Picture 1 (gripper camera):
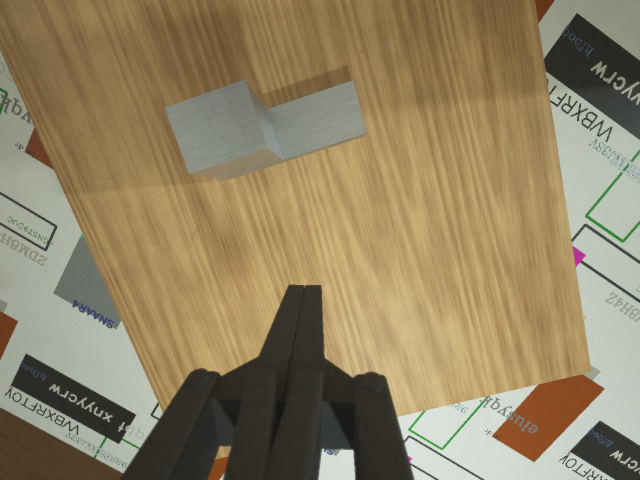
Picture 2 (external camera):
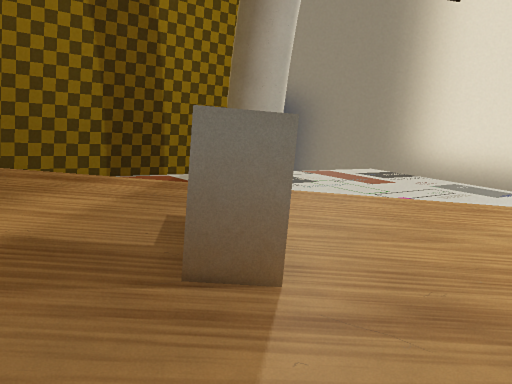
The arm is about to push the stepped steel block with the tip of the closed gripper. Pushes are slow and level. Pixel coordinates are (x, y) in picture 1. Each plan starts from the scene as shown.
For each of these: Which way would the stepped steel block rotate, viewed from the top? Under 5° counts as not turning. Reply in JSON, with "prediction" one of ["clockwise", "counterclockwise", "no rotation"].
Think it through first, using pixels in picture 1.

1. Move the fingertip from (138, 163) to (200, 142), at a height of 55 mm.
Center of mass: (253, 135)
The line of the push goes through the center of mass.
That leaves almost no lever to turn it.
Answer: {"prediction": "no rotation"}

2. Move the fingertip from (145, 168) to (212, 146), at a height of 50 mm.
Center of mass: (253, 135)
Looking along the push, its line passes 3 mm right of the center of mass.
That leaves almost no lever to turn it.
Answer: {"prediction": "no rotation"}
